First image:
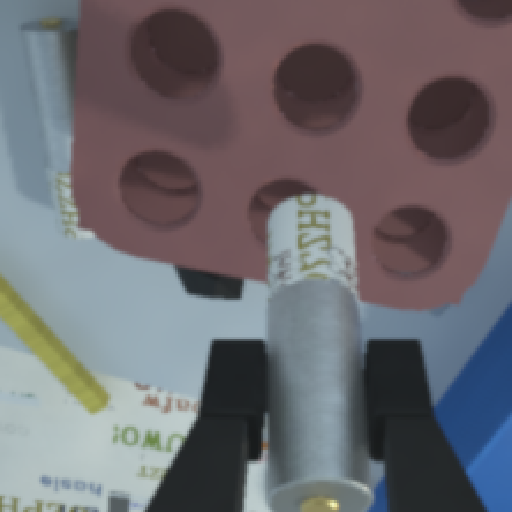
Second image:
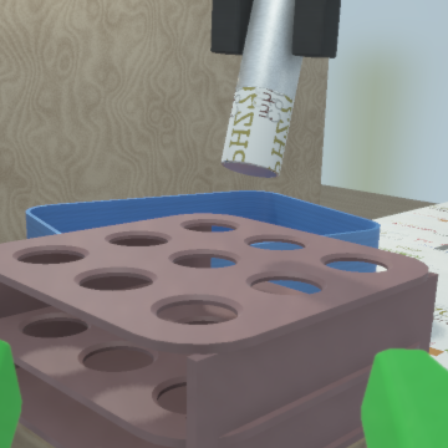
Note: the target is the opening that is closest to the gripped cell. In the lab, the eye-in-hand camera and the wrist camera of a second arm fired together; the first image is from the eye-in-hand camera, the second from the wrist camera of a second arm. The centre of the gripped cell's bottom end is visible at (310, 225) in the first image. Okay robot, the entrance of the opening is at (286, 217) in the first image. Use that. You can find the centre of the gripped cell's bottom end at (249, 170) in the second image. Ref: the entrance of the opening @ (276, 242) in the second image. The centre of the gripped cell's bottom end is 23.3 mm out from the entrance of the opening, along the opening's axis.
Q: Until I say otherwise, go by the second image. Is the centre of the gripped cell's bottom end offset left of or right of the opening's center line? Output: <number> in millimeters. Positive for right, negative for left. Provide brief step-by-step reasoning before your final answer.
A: Tip at (249, 170), opening at (276, 242)
Gap along the axis ≈ 23.3 mm
Pushed straight in, it lands at (247, 244)
Its miss has a component of 29.2 px left
Scale that way ≈ 3.12 px/mm
Offset = 29.2 / 3.12 = 9.4 mm
Answer: -9.4

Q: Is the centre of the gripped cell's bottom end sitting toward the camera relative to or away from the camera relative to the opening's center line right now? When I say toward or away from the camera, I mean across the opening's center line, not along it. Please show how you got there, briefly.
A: The second image: tip at (249, 170), opening at (276, 242)
The first image: tip at (310, 225), opening at (286, 217)
Let g be the gap along the axis, d the offset away from the second image's camera, and s the offset to the right in the second image
s ≈ -9.4 mm
In the second image it looks 21.5 mm out along the axis: 0.97 g + 0.24 d + 0.01 s = 21.5
In the first image it looks 1.2 mm out along the axis: 0.41 g + 0.76 d + 0.51 s = 1.2
Solving: g = 23.4 mm, d = -4.8 mm
Answer: toward

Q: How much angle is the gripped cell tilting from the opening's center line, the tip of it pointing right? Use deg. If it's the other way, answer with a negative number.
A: -9

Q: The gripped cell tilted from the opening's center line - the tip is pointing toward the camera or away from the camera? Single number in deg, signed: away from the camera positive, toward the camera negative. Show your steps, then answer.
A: If it were straight, the gripped cell would be seen about 82° from end-on
It's seen about 101° from end-on
Its back end leans 101 - 82 = 19° away from the camera, so its tip points toward the camera
Answer: -19
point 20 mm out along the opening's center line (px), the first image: (284, 254)
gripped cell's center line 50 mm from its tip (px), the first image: (317, 427)
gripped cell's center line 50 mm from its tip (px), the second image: (281, 11)
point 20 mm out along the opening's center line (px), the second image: (279, 180)
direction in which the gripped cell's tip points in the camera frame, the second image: [-0.20, 0.98, -0.02]
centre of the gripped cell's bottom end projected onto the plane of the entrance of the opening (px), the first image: (310, 184)
